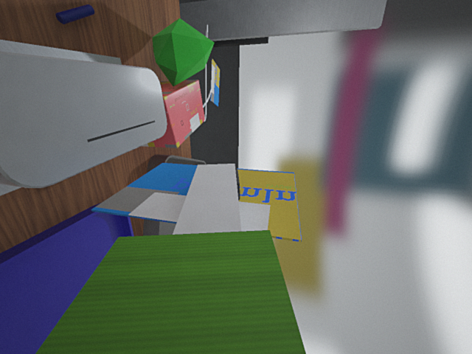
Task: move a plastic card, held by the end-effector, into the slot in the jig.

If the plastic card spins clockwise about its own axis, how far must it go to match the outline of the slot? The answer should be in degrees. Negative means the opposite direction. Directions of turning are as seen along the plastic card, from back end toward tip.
0
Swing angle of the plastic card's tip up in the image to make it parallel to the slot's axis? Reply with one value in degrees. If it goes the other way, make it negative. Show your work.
Tip at [134, 181]
50 mm back along its center line: [221, 190]
If it were straight, that would be at [221, 190]
The difference has a component of 0.0 px down in the image
At about 1.99 px/mm, that's 0.0 / 1.99 = 0.0 mm
Its back end leans asin(0.0 / 50) = 0° that way
Answer: 0
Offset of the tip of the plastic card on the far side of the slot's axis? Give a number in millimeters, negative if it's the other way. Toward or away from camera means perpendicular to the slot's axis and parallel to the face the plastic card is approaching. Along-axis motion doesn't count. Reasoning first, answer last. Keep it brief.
Tip at [134, 181], slot at [128, 129]
Gap along the axis ≈ 14.5 mm
Pushed straight in, it lands at [113, 179]
Its miss has a component of 14.6 px towards the camera
Scale that way ≈ 1.38 px/mm
Offset = 14.6 / 1.38 = 10.6 mm
Answer: -10.6
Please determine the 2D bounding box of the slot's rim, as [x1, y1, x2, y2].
[88, 120, 154, 141]
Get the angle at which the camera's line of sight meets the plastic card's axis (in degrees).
50
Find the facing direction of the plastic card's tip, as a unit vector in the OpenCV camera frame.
[-0.97, -0.08, 0.21]
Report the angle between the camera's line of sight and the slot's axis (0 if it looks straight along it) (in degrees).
48
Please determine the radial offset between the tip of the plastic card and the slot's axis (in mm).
31.9
